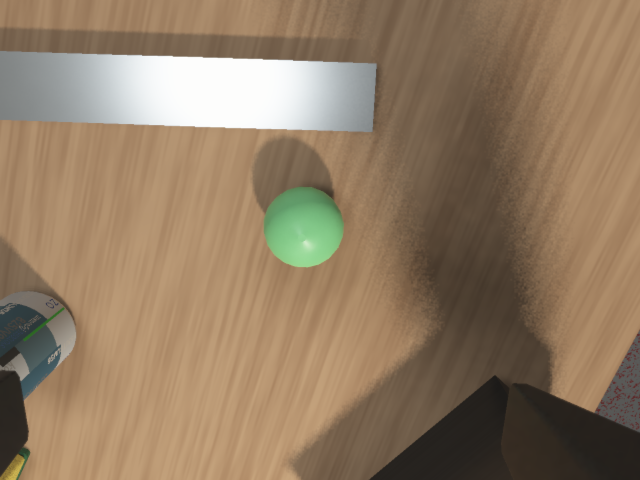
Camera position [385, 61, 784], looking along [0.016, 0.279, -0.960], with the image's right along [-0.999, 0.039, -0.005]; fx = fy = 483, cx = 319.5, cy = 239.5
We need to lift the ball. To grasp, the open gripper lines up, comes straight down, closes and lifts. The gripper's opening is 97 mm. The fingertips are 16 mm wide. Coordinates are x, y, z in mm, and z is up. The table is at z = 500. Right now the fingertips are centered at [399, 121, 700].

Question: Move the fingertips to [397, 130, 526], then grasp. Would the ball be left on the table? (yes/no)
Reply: no
